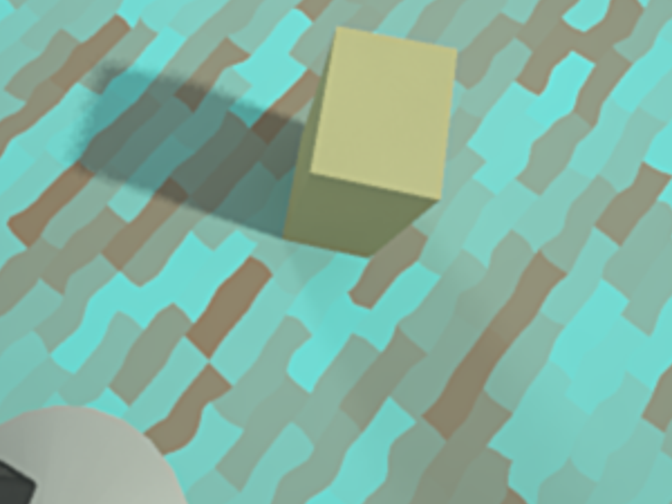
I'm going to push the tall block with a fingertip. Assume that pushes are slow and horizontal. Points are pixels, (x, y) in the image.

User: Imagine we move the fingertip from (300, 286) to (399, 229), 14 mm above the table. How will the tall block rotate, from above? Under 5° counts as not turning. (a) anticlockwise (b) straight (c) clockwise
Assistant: a

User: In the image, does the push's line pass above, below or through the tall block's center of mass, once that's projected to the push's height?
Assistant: Below it

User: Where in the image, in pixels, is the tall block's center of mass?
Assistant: (355, 160)

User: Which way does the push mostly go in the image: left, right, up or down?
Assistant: right
